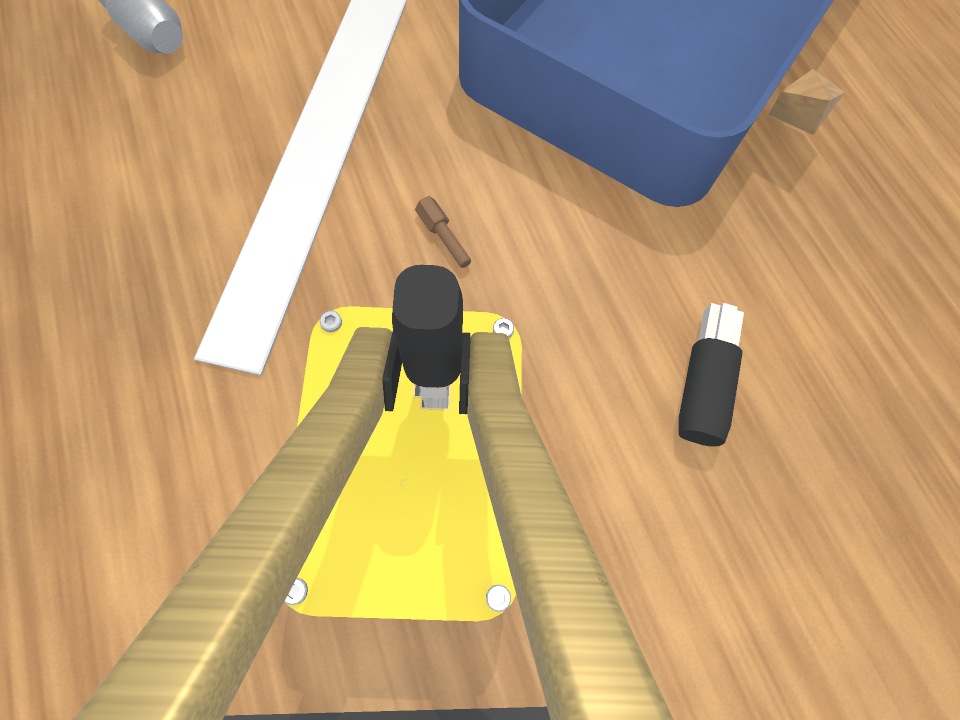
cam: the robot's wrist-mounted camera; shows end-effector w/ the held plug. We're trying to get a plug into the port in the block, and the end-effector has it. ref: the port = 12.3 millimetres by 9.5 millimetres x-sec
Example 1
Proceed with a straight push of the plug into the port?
Yes. It's lined up and straight, so guide it straight in.
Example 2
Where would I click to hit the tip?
[435, 377]
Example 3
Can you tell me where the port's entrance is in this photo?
[436, 387]
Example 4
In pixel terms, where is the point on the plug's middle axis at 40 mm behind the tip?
[428, 314]
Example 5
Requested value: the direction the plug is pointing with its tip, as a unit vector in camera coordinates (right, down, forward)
[-0.03, 0.35, 0.94]
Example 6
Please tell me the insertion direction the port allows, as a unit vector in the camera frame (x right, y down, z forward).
[-0.03, 0.35, 0.94]
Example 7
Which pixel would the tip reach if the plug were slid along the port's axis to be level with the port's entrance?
[436, 387]
